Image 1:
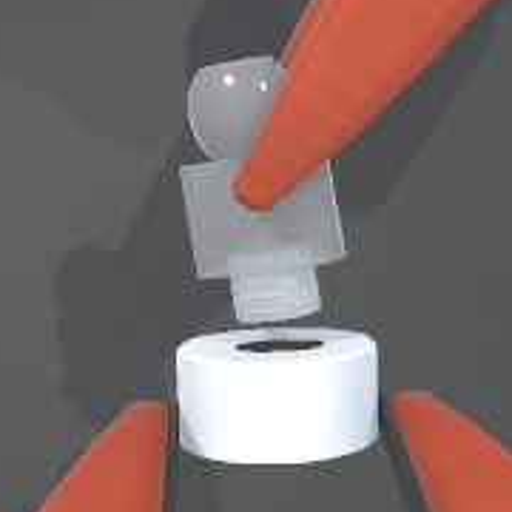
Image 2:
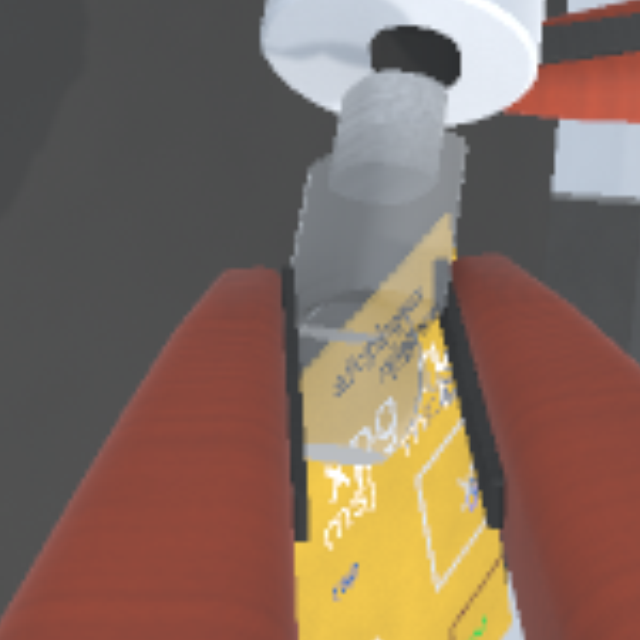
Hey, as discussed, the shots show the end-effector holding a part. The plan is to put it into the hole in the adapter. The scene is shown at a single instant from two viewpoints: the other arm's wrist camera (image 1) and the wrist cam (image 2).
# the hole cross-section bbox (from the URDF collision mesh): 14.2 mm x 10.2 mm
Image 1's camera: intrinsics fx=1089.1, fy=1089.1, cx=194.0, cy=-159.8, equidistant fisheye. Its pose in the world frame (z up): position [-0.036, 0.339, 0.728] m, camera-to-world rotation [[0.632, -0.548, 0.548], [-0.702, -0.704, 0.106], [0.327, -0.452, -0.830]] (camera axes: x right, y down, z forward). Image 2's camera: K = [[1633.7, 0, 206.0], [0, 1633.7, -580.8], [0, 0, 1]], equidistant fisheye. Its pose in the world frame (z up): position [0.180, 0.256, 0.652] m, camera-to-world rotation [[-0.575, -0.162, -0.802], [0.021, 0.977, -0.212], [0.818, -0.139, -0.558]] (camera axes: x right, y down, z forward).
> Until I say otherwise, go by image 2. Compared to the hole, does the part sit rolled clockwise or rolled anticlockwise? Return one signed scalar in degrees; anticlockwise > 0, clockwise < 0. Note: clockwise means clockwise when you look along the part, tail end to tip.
-30
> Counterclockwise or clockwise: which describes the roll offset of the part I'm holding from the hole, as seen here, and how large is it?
Clockwise, 30°.
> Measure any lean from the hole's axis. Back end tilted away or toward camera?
away
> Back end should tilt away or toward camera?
toward
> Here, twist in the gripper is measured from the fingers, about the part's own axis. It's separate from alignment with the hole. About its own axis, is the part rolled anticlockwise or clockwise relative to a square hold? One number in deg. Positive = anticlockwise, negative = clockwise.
-23
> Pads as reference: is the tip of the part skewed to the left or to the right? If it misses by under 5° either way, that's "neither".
Right
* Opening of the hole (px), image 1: [279, 345]
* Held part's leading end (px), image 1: [279, 314]
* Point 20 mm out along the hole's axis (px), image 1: [276, 223]
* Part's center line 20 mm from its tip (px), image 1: [258, 195]
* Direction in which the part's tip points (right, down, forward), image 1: [0.17, 0.95, -0.28]
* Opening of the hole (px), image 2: [415, 60]
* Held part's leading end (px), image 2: [395, 93]
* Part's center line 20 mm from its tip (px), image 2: [369, 260]
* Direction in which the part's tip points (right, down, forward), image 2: [0.19, -0.68, 0.70]
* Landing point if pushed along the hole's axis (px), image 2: [401, 58]
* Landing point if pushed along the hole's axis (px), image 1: [280, 343]
